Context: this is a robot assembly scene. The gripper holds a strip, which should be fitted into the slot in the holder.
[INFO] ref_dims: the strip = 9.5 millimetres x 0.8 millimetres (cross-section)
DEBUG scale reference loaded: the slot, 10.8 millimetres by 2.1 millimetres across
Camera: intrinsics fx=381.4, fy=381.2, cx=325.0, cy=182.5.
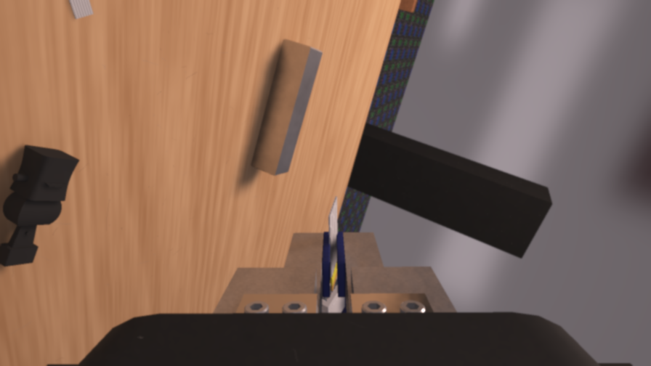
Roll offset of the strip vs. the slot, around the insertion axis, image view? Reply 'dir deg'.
ccw 15.6

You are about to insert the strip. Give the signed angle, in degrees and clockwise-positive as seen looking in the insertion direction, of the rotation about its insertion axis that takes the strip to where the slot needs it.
+15.6°

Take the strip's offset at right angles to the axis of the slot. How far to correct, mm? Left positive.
2 mm

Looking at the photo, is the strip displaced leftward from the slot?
No

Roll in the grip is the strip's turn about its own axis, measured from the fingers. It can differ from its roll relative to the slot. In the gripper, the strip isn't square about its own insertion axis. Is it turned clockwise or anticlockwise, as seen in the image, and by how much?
clockwise, 15.0°

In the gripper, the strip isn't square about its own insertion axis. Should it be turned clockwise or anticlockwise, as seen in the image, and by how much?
anticlockwise, 15.0°

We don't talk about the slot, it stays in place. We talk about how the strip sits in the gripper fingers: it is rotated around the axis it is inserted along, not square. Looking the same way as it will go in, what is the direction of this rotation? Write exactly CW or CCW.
CW
